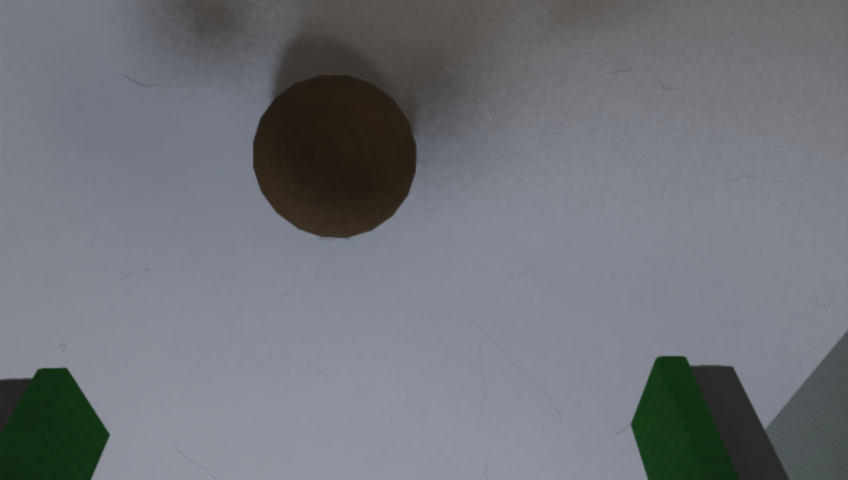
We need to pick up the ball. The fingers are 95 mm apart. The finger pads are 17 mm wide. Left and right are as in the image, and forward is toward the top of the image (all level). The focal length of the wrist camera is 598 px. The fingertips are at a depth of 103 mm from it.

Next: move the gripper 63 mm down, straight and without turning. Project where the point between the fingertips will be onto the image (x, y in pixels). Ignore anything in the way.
[387, 315]

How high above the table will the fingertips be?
56 mm

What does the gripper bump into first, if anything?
Nothing
